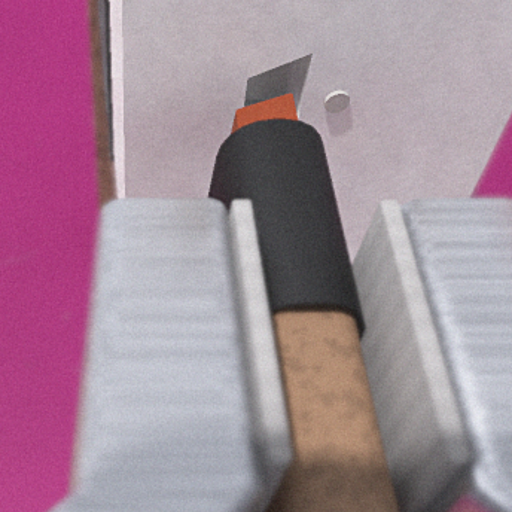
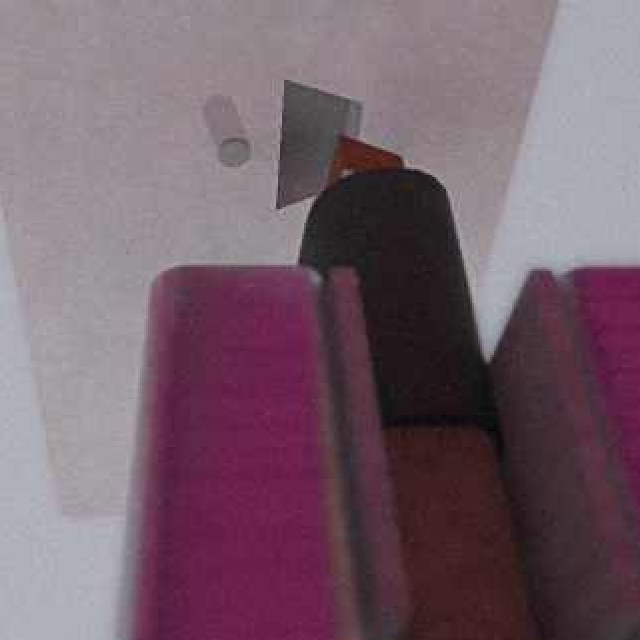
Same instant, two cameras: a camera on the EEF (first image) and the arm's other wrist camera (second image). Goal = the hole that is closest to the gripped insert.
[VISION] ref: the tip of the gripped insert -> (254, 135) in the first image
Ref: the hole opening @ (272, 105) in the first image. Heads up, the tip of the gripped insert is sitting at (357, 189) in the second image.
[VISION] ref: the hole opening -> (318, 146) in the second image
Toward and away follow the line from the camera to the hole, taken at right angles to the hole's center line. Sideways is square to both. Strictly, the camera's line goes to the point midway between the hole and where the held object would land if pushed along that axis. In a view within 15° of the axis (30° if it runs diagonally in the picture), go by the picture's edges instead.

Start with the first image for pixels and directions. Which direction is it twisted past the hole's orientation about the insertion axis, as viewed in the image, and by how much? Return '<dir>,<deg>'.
clockwise,5

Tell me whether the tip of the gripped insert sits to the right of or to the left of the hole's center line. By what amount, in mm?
2 mm left

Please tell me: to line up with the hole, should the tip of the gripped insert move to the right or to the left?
Right

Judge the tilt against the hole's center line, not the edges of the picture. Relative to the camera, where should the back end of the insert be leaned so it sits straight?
Away from the camera

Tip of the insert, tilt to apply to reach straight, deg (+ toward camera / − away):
3°

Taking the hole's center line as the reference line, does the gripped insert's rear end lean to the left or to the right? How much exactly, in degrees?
1° left

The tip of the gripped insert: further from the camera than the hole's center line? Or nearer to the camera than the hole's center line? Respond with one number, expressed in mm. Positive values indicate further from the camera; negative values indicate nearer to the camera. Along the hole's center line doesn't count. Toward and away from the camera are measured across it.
-1

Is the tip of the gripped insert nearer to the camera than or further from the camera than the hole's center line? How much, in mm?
1 mm nearer
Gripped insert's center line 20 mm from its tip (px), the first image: (289, 339)
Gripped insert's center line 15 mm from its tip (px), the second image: (391, 384)
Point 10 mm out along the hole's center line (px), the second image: (332, 259)
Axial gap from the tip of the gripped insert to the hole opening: 4 mm
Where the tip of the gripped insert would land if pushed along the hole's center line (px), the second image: (352, 150)
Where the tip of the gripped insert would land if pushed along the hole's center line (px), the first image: (248, 103)
